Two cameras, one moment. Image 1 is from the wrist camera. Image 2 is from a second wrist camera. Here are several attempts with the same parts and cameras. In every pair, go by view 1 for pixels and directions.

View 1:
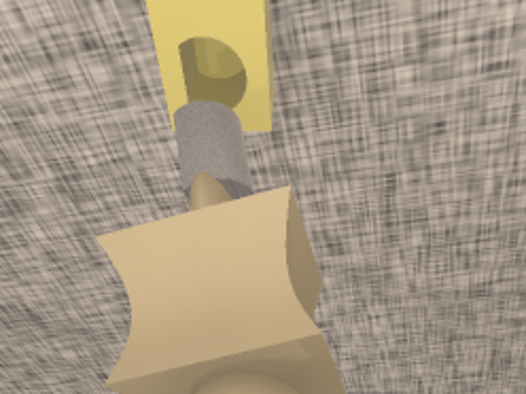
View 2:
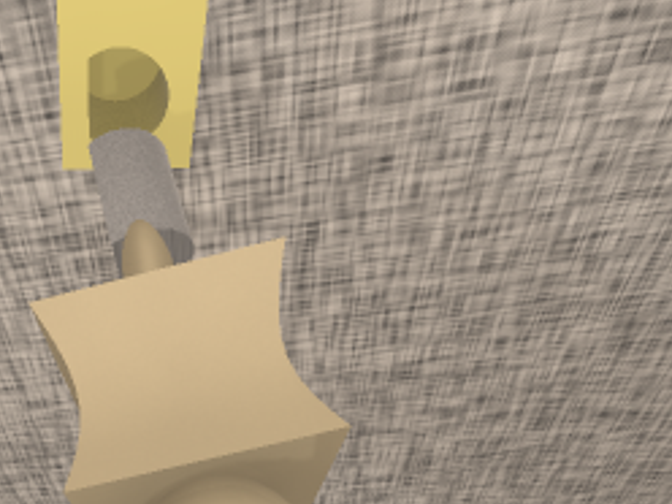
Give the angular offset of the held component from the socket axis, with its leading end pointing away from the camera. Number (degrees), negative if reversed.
-13

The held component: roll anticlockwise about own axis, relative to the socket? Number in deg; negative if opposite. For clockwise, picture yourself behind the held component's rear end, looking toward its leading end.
11

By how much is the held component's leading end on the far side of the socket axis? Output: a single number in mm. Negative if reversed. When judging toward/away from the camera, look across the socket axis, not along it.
5.6
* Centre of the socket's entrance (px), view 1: (207, 77)
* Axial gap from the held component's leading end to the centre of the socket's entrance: 14.9 mm

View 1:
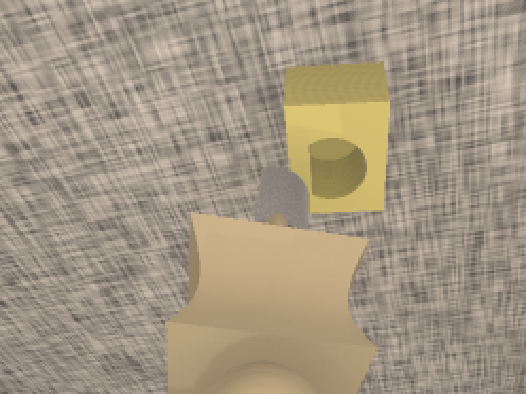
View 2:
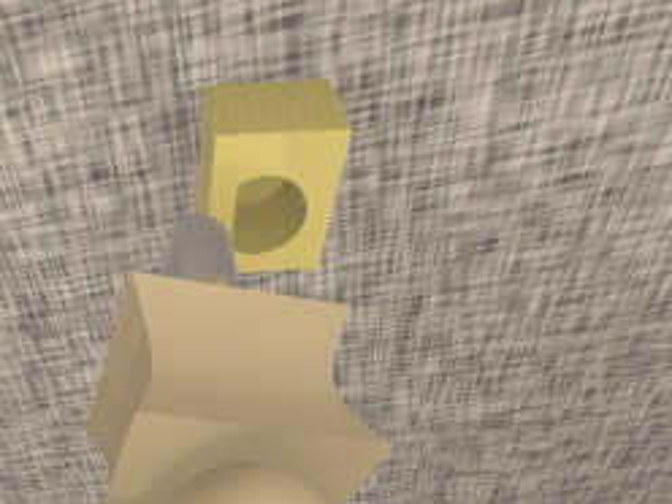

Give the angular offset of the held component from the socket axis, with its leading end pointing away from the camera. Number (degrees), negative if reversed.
-1

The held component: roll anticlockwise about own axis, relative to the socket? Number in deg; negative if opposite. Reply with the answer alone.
-13

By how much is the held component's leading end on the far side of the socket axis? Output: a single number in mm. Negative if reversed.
5.3
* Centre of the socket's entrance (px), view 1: (331, 169)
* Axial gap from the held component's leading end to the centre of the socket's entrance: 4.5 mm

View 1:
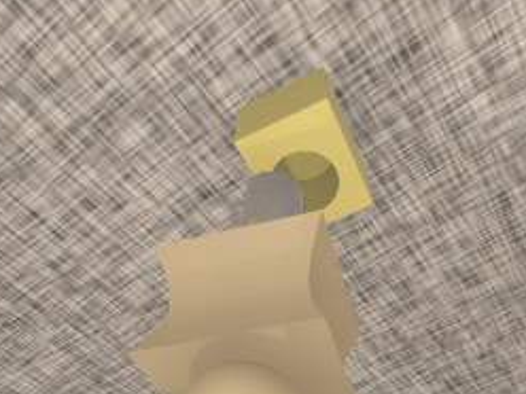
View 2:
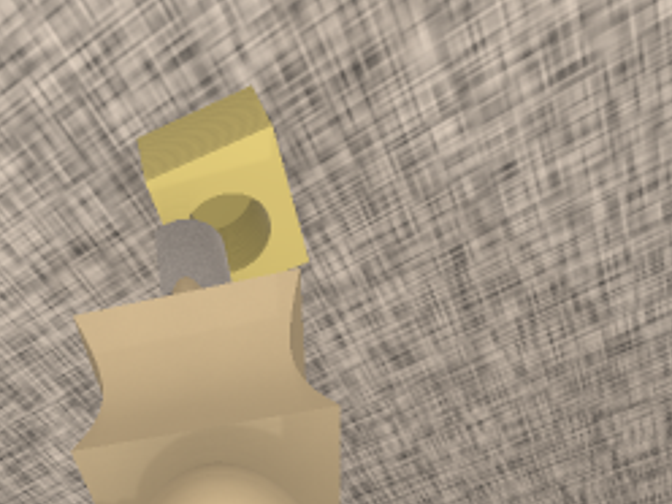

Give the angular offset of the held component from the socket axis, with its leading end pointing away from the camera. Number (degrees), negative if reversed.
-5

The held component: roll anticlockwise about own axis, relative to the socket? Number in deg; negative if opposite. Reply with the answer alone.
-9

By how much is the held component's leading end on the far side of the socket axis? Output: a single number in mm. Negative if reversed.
3.8
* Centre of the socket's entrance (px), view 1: (304, 184)
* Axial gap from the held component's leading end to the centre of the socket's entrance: 1.1 mm
